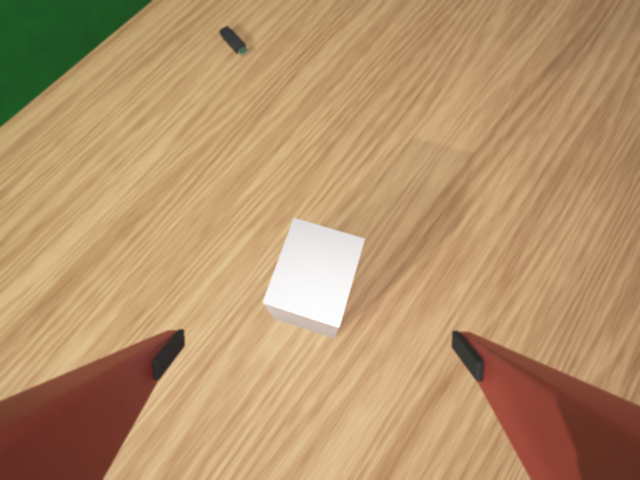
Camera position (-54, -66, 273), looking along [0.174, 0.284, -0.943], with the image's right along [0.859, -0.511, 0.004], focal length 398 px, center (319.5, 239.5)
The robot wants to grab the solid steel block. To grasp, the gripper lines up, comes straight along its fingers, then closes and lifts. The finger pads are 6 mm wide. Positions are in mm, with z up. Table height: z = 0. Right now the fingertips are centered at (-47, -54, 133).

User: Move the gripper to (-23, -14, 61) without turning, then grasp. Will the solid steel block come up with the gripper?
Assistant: No

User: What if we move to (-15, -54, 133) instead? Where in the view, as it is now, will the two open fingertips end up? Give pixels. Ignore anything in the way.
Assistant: (268, 289) and (523, 291)

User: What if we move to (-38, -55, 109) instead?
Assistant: (226, 332) and (451, 333)
